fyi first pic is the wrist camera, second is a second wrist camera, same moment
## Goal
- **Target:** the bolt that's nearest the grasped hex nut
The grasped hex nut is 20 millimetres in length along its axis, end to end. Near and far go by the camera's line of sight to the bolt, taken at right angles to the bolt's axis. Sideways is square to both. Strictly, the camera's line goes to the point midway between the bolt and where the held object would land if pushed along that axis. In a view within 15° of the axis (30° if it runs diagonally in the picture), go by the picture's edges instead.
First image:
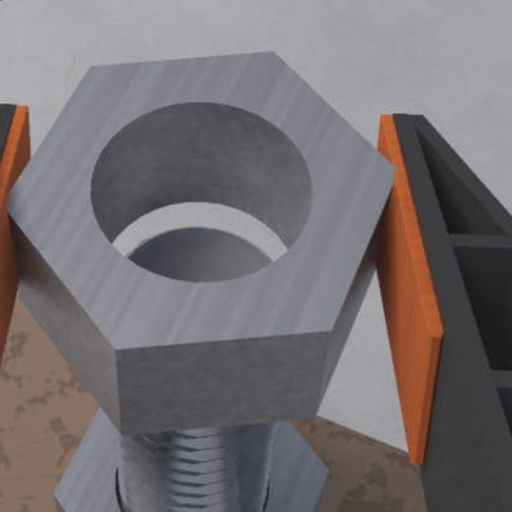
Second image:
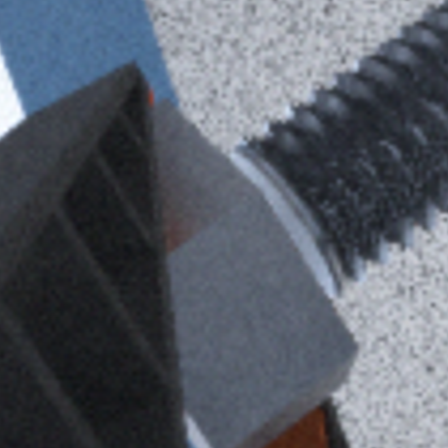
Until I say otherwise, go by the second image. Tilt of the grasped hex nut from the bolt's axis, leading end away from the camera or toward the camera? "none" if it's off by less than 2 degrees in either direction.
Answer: none

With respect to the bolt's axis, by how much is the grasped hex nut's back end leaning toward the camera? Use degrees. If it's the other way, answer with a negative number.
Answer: 0

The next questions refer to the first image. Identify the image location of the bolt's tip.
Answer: (197, 299)

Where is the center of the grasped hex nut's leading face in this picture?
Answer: (198, 283)

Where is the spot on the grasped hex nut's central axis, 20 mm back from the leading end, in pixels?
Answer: (200, 189)

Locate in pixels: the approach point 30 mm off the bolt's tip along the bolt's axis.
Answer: (202, 155)

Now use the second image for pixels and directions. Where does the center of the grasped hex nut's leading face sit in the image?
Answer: (258, 241)

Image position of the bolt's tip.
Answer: (281, 224)

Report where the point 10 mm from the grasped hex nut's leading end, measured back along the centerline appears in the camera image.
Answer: (194, 287)

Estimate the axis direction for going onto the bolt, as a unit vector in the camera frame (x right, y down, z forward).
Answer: [0.81, -0.54, 0.23]

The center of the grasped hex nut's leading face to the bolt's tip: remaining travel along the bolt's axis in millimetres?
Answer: 4 mm

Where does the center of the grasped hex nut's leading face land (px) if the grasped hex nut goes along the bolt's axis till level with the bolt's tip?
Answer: (281, 224)

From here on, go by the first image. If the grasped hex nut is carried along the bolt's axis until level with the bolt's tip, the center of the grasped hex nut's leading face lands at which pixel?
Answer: (197, 299)
